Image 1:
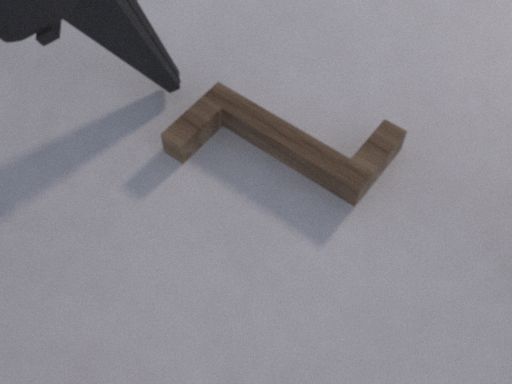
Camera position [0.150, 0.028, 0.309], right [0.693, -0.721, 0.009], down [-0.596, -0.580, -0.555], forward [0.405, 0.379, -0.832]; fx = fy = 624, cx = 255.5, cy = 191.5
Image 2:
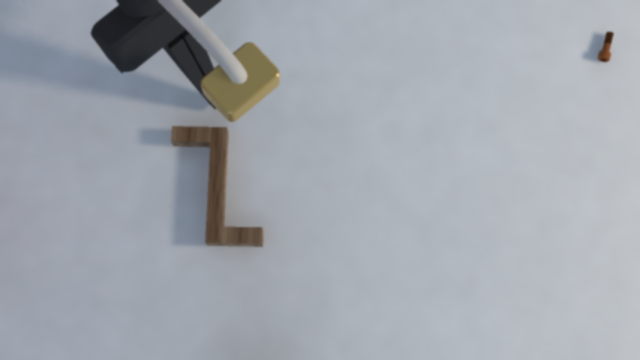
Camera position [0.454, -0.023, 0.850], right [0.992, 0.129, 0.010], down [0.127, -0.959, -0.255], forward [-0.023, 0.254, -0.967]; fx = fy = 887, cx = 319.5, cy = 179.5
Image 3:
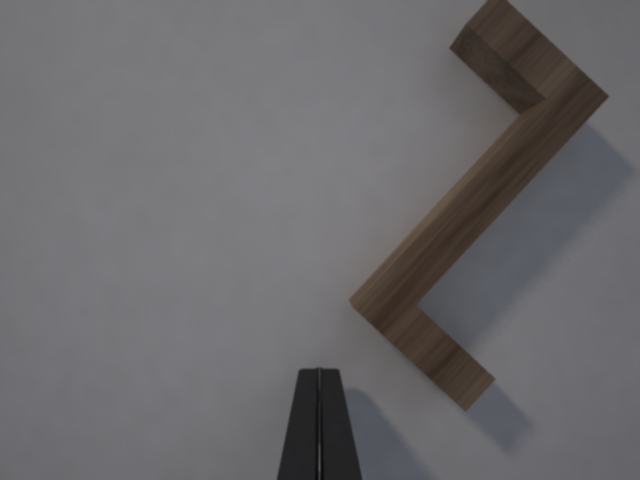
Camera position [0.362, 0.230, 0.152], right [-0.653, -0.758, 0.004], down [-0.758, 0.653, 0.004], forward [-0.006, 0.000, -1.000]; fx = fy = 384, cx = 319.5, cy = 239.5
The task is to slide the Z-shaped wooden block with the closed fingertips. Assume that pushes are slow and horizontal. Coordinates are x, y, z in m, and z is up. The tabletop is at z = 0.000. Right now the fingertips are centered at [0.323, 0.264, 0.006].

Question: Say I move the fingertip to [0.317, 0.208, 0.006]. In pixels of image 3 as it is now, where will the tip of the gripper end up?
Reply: [439, 291]

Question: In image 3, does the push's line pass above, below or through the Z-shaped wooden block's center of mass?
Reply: Below it

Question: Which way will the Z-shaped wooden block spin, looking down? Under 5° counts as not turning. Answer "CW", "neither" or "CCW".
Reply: CCW
